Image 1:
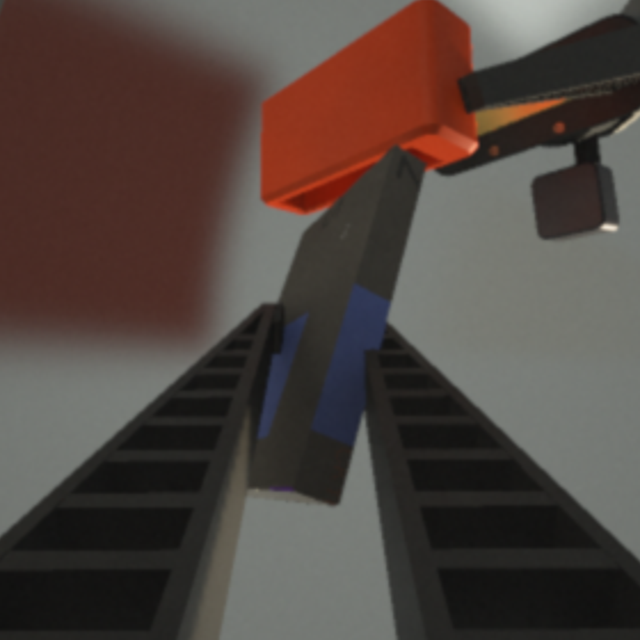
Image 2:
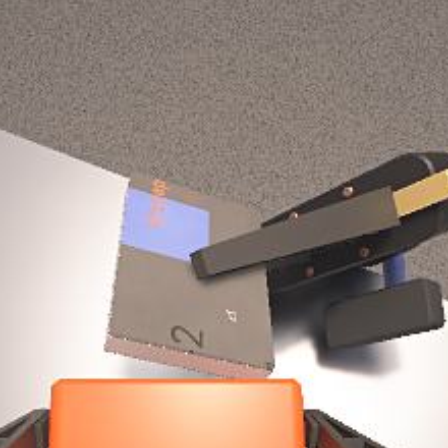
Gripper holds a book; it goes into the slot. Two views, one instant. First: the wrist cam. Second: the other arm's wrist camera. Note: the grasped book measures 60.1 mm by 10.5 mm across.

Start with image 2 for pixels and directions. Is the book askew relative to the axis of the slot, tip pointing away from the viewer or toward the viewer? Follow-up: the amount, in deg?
Toward, 24 deg
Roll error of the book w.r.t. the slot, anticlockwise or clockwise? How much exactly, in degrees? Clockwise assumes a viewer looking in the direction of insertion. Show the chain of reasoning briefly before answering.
Across its tip, its midline runs from [106, 343] to [268, 378]
Matched to the slot, that would run from [106, 359] to [276, 363]
So it's rolled about 17° anticlockwise
Answer: Anticlockwise, 17 deg
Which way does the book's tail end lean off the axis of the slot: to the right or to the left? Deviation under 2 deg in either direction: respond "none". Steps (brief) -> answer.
Tip at [191, 361]
50 mm back along its center line: [192, 262]
If it were straight, that would be at [190, 227]
The difference has a component of 3.4 px to the right
At about 2.6 px/mm, that's 3.4 / 2.6 = 1.3 mm
Its tail end leans asin(1.3 / 50) = 1° that way, so its tip points to the left
Answer: none
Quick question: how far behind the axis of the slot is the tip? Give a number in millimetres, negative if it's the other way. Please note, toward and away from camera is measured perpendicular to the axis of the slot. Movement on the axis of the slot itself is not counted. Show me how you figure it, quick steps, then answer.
Image 2: tip at [191, 361], slot at [166, 384]
Image 1: tip at [356, 201], slot at [349, 185]
Let g be the gap along the axis, d the offset away from image 2's camera, and s the offset to the right in image 2
s ≈ 8.4 mm
In image 2 it looks 7.9 mm out along the axis: 0.98 g - 0.18 d = 7.9
In image 1 it looks 2.2 mm across the axis (right is positive): -0.71 d + 0.71 s = 2.2
Solving: g = 9.0 mm, d = 5.3 mm
Answer: 5.3
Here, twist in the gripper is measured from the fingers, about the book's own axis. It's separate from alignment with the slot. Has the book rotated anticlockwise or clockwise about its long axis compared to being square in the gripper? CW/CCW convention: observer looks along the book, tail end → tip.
Clockwise
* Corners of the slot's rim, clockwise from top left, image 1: [275, 205], [410, 148], [440, 161], [304, 212]
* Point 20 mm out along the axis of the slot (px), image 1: [350, 243]
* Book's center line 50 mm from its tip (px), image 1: [310, 343]
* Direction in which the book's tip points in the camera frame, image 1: [0.28, -0.86, 0.43]
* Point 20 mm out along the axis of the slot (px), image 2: [166, 326]
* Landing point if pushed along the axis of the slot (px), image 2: [191, 387]
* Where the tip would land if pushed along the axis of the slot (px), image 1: [355, 174]
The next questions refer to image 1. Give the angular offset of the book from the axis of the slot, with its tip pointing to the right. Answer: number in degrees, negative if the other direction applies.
15
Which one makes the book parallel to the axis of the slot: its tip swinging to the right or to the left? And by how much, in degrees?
Left, 15 deg
